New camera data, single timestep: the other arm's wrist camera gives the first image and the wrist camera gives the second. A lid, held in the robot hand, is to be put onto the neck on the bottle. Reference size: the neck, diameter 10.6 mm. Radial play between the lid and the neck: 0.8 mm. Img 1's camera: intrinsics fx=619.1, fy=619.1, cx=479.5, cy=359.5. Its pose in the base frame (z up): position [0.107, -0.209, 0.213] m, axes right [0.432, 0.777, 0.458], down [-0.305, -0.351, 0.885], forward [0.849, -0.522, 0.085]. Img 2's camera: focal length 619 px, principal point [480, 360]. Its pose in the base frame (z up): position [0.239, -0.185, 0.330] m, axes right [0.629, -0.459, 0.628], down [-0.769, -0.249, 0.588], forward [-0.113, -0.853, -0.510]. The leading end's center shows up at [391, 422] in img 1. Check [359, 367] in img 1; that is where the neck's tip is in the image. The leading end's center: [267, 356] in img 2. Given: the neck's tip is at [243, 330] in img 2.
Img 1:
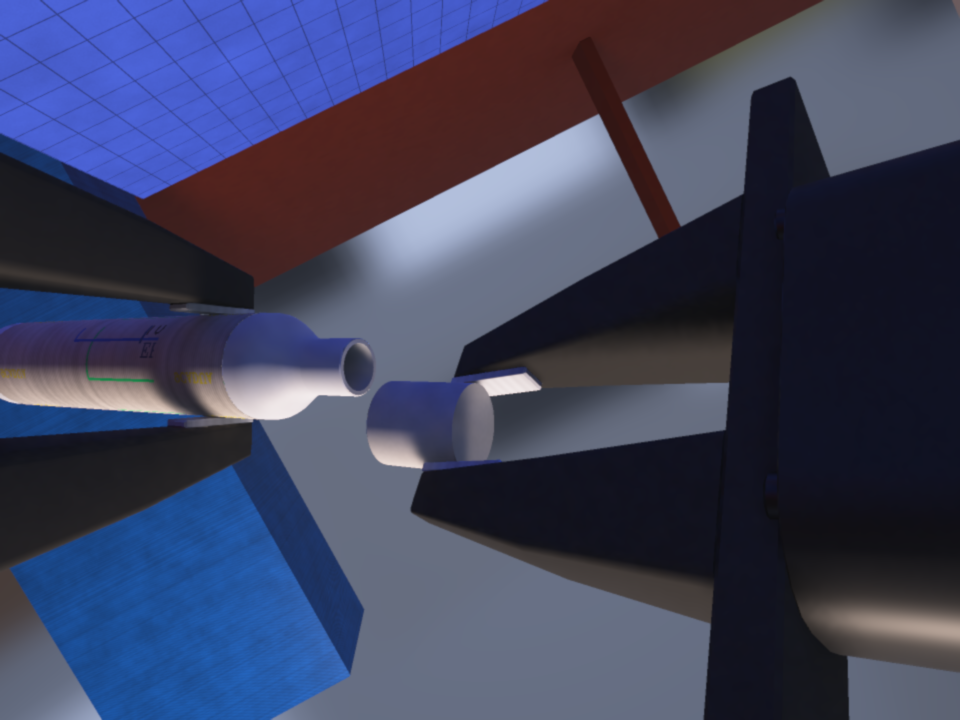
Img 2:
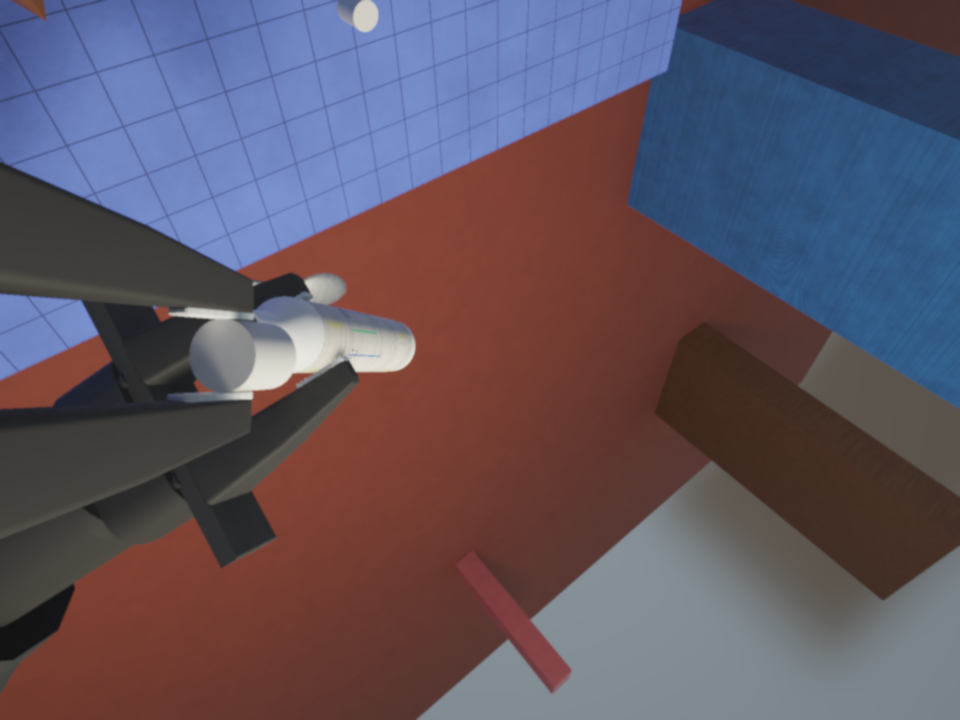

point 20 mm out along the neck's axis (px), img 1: [456, 368]
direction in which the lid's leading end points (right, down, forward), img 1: [-0.89, -0.01, 0.46]

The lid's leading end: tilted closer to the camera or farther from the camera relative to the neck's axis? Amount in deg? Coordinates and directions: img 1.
1° farther

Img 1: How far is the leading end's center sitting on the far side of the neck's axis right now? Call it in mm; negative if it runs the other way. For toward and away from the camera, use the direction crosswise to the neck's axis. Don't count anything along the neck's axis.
4.7

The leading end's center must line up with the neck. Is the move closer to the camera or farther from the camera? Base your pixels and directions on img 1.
closer

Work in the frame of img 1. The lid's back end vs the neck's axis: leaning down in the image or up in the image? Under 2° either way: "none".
none

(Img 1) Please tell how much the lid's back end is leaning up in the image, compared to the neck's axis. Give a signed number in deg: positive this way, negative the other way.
0
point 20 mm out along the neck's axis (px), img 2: [189, 324]

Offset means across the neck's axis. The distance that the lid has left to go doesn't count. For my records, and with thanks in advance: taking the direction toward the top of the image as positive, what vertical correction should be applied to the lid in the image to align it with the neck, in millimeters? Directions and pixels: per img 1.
+9.8 mm

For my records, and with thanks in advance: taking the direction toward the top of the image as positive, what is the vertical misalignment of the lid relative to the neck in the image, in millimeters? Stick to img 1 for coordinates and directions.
-9.8 mm
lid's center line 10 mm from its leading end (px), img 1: [438, 425]
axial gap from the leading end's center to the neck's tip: 4.2 mm
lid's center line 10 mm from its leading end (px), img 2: [242, 355]
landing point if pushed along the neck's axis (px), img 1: [372, 421]
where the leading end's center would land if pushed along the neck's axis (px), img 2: [276, 356]

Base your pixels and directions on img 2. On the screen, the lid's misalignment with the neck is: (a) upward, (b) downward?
(b) downward

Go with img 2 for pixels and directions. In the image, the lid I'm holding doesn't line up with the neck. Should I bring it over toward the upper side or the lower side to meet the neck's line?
upper
